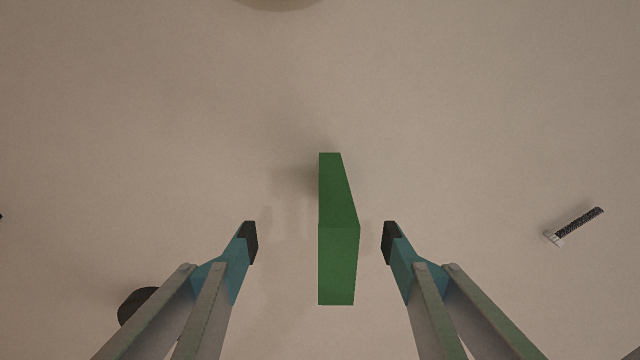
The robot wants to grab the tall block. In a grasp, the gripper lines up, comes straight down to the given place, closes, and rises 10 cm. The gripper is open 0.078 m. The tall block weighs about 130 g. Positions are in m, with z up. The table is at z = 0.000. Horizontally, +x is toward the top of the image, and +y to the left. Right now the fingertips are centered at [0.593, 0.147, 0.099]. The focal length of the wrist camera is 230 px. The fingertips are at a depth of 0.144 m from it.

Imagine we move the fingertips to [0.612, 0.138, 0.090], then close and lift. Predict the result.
It's held firmly, and lifts cleanly.

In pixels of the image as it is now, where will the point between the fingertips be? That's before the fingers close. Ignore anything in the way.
[334, 200]

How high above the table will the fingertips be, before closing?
0.090 m
